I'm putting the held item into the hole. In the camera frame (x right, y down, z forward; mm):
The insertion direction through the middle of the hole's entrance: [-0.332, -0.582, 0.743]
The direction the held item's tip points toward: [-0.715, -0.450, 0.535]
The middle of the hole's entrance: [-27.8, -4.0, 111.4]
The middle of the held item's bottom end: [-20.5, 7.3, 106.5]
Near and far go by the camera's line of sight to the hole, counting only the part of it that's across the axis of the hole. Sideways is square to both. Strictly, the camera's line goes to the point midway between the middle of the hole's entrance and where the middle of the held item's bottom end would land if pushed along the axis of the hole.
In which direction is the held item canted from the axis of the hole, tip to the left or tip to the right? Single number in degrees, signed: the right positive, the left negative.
-26
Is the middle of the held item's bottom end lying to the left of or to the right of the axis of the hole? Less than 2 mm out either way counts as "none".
right
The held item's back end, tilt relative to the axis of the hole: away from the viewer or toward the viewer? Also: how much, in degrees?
4° away
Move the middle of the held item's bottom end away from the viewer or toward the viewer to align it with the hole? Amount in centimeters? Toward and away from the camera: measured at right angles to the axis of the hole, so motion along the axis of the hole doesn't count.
0.6 cm toward
